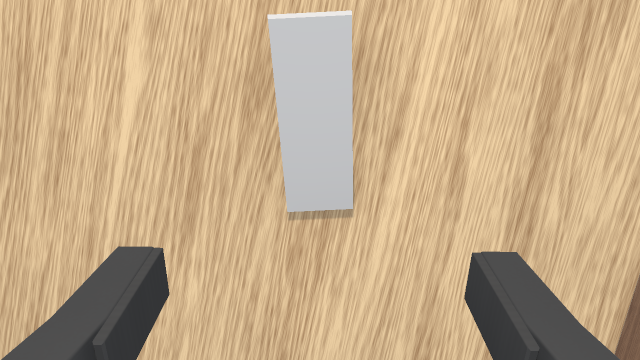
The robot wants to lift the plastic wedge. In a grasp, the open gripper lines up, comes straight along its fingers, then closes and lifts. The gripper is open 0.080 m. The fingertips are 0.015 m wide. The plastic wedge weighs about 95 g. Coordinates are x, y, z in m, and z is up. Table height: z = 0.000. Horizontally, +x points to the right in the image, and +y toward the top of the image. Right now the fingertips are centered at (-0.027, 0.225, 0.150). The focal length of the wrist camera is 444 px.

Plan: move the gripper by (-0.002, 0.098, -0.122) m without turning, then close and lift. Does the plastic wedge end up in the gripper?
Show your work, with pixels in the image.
Open fingertips: (235, 5) and (392, 8)
Their height above the table: 0.028 m
Way in: clear.
The fingers overlap it by 0.022 m from their tips.
Width at the pads: 0.038 m
Once gripped, the pads press on it head-on.
Weight: about 95 g
Center of mass: (314, 95)
The pads can hold that.
Answer: Yes
